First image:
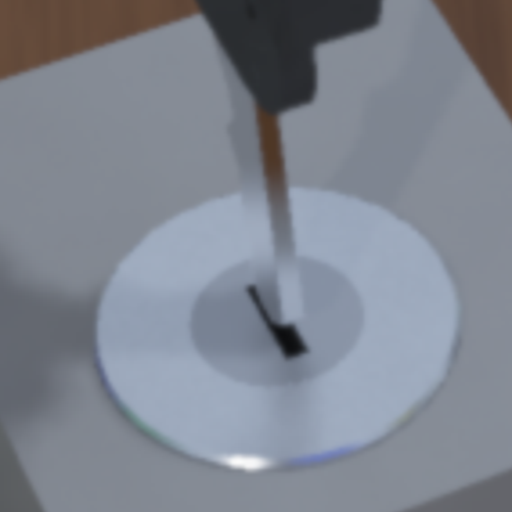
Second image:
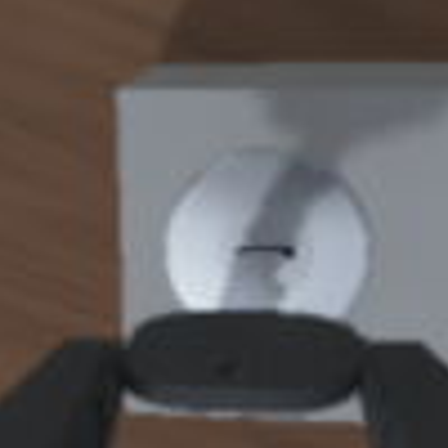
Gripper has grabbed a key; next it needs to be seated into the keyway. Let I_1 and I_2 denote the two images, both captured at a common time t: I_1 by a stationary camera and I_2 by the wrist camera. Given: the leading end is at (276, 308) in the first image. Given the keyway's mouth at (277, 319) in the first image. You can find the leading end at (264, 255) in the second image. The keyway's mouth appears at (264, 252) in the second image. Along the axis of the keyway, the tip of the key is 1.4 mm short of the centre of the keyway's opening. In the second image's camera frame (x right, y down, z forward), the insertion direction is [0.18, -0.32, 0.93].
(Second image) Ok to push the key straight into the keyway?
Yes. It's lined up and straight, so guide it straight in.
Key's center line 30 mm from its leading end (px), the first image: (242, 57)
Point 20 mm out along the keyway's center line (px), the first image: (255, 159)
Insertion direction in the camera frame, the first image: [-0.02, 0.62, 0.79]
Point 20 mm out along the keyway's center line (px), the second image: (255, 290)
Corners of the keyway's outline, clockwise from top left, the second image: (235, 245), (295, 246), (294, 260), (235, 259)
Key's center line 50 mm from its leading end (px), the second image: (238, 372)
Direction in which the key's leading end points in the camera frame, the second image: [0.17, -0.32, 0.93]
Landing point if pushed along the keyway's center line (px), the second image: (265, 253)
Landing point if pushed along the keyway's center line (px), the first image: (278, 318)
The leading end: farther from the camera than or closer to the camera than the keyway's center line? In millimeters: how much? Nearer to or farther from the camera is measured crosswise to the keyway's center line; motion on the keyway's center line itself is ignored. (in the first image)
Farther, 0.1 mm
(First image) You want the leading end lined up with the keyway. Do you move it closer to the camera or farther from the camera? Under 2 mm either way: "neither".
neither
